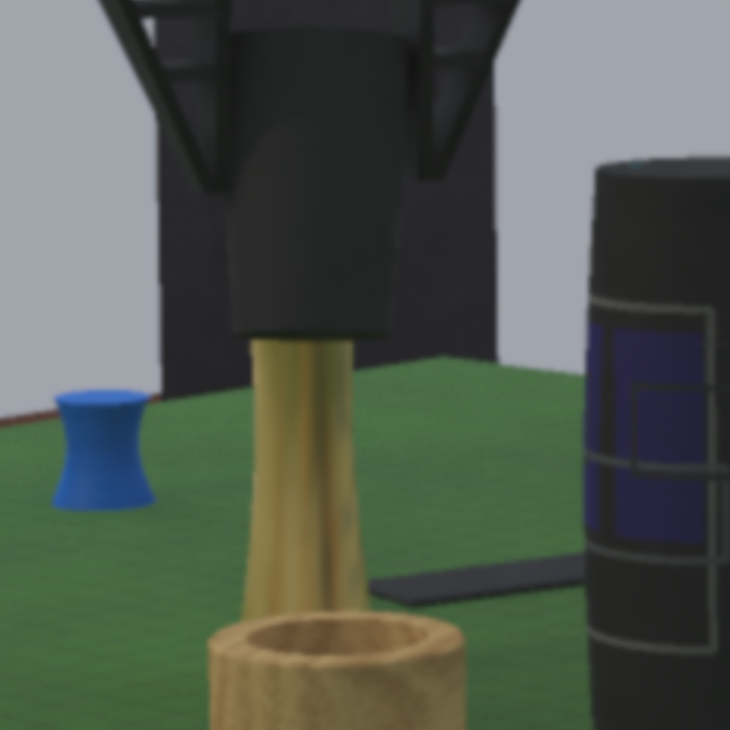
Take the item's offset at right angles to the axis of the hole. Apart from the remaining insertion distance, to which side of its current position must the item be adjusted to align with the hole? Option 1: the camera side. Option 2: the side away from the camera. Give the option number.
2
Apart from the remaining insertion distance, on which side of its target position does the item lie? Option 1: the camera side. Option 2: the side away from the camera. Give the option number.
1
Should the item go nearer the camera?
No
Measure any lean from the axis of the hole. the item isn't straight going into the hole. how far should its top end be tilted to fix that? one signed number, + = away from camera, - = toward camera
-12°
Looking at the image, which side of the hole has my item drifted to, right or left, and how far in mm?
Left, 2.1 mm
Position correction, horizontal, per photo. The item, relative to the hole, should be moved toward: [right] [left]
Right
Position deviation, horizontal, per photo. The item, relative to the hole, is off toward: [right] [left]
Left
